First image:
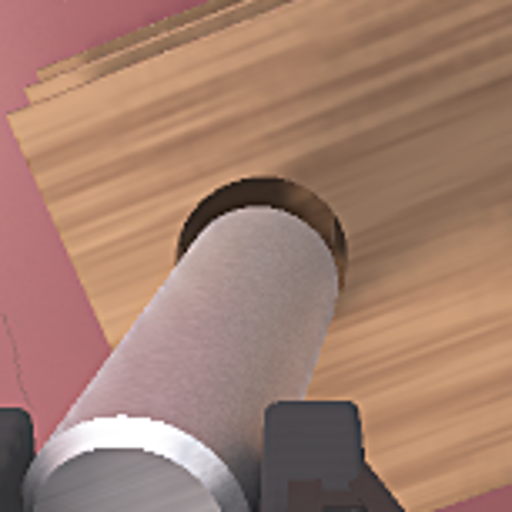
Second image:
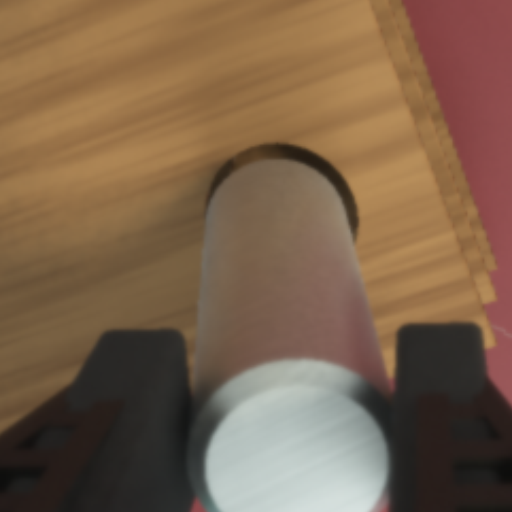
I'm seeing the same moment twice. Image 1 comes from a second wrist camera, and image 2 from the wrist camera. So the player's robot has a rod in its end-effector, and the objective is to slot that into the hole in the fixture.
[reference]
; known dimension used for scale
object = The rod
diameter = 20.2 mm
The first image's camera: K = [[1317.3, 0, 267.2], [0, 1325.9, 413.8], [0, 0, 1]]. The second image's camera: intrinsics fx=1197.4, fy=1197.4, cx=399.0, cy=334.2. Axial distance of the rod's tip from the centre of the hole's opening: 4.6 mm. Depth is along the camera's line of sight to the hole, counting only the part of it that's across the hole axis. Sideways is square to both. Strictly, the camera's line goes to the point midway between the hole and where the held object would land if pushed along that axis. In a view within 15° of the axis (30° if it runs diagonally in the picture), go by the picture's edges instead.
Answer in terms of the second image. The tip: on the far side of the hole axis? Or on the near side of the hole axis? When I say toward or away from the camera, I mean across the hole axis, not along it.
near side

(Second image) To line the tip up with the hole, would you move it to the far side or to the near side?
far side

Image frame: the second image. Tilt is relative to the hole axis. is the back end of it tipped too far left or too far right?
right

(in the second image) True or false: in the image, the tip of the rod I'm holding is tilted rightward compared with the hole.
False
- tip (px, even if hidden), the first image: (263, 279)
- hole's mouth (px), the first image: (262, 262)
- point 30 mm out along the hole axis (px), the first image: (273, 341)
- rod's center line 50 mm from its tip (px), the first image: (182, 436)
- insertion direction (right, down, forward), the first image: [-0.05, -0.40, 0.91]
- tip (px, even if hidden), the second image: (276, 223)
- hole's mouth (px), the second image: (281, 219)
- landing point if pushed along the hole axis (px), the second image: (281, 213)
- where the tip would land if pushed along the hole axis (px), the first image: (261, 268)
